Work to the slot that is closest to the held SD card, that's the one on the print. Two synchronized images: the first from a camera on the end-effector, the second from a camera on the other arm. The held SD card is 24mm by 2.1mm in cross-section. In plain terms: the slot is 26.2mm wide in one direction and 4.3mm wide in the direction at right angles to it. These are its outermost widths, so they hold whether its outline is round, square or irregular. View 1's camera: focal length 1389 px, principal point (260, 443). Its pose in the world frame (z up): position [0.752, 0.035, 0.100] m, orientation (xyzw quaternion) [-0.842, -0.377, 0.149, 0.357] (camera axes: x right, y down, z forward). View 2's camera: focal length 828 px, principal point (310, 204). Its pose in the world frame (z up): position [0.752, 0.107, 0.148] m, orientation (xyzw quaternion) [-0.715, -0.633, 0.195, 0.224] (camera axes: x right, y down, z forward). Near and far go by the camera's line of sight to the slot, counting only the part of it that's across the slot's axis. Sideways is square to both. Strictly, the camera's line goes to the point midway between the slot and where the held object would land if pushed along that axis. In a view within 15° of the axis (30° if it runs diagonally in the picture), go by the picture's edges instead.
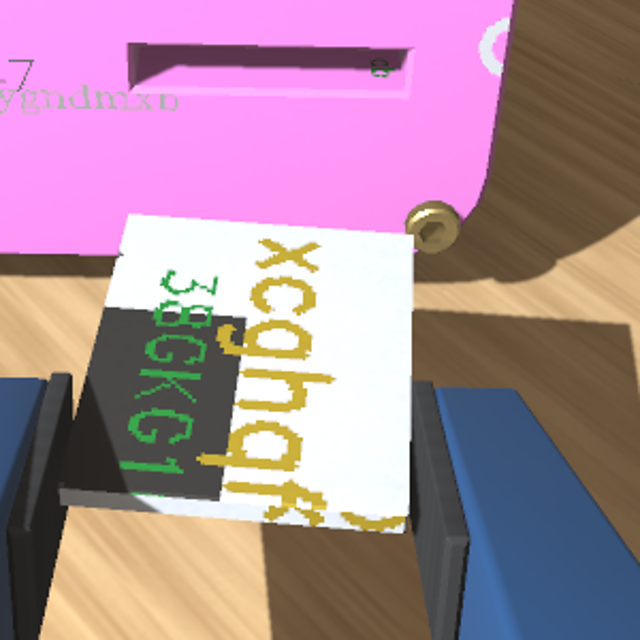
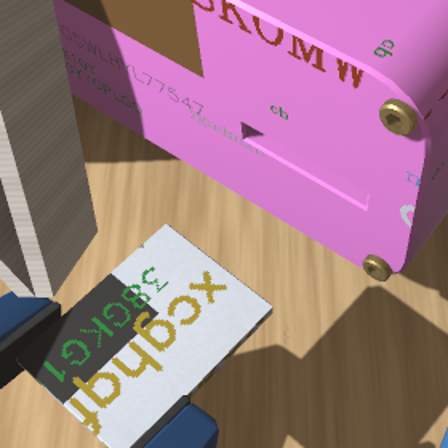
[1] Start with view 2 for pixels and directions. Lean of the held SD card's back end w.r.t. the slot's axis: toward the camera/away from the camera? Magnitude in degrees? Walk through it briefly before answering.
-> Leading end at (219, 266)
30 mm back along its center line: (78, 400)
If it were straight, that would be at (90, 410)
The difference has a component of 1.1 px away from the camera
At about 0.97 px/mm, that's 1.1 / 0.97 = 1.1 mm
Its back end leans asin(1.1 / 30) = 2° that way, so its leading end points toward the camera
Answer: Away, 2°
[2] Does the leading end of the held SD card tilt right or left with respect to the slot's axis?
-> Right
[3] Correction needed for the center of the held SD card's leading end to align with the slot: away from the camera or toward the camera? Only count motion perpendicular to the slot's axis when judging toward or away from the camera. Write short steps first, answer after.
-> View 2: leading end at (219, 266), slot at (303, 165)
View 1: leading end at (270, 233), slot at (270, 71)
Let g be the gap along the axis, d the offset away from view 2's camera, and s the offset to the right in view 2
s ≈ 0.8 mm
In view 2 it looks 21.5 mm out along the axis: 0.87 g + 0.49 d = 21.5
In view 1 it looks 13.2 mm out along the axis: 0.49 g + 0.79 d + 0.37 s = 13.2
Solving: g = 23.8 mm, d = 1.5 mm
Answer: Toward
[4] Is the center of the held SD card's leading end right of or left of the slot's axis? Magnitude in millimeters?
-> Right, 0.8 mm
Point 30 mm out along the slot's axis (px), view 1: (270, 261)
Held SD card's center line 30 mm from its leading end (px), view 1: (234, 489)
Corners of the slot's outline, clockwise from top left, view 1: (132, 48), (408, 53), (404, 93), (134, 88)
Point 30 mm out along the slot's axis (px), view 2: (192, 288)
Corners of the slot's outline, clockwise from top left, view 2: (243, 124), (366, 194), (364, 208), (244, 139)
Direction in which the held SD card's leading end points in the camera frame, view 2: [0.64, -0.63, 0.43]
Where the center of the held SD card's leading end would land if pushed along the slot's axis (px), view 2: (303, 171)
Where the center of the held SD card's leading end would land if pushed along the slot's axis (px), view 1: (270, 87)
